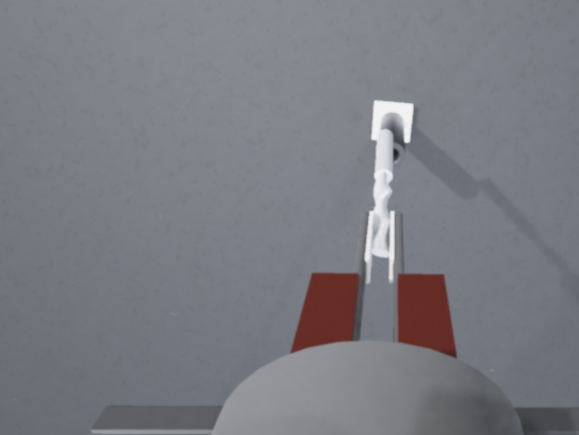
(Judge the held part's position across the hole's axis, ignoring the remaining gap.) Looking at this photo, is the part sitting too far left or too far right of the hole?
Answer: It's sitting too far left.
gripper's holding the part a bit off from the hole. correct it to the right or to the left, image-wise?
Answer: to the right
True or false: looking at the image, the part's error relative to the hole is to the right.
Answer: False
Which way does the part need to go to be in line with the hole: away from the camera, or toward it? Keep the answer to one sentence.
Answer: It needs to go away from the camera.
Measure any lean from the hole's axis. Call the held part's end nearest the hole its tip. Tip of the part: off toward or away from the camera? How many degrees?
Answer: Toward, 9°
